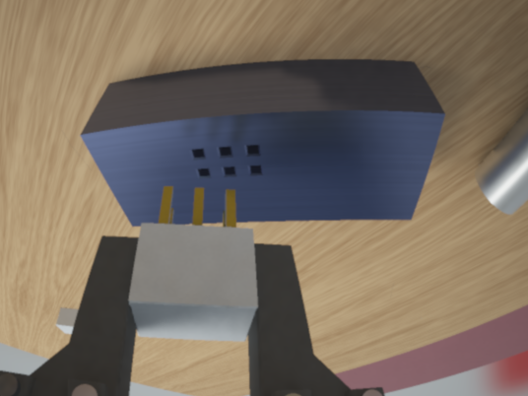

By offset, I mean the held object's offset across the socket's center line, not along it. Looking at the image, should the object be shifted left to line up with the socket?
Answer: No
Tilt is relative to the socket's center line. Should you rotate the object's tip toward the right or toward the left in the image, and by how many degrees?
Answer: Toward the right, 5°
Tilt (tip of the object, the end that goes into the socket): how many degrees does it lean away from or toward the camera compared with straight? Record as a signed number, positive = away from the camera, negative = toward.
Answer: 4°
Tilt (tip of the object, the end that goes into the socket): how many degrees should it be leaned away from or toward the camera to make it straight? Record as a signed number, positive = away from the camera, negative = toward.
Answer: -4°
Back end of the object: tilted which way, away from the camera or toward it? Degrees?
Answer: Toward the camera, 4°
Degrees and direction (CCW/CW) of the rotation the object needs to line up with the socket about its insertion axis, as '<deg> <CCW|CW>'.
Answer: 14 CCW
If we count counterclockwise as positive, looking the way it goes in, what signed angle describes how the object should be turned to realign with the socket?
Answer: 14°
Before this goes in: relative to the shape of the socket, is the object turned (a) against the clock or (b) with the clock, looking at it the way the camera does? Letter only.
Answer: b
